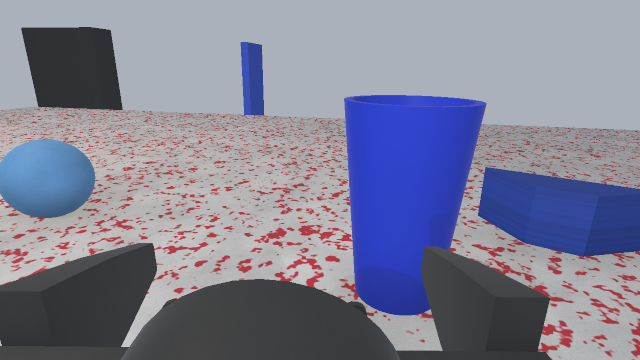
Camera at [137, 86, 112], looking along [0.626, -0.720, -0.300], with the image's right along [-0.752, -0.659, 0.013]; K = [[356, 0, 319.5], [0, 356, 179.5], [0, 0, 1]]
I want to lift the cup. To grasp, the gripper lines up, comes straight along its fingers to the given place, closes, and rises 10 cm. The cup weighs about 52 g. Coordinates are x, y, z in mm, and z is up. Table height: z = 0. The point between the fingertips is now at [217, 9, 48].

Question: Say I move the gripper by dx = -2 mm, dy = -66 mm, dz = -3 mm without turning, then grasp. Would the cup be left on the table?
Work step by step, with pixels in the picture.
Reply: Open fingertips: [293, 213] and [486, 216]
Their height above the table: 45 mm
Way in: clear.
The fingers overlap it by 21 mm from their tips.
Width at the pads: 49 mm
Once gripped, the pads press on it about 20° from head-on.
Weight: about 52 g
Center of mass: [403, 204]
The pads can hold that.
Answer: No
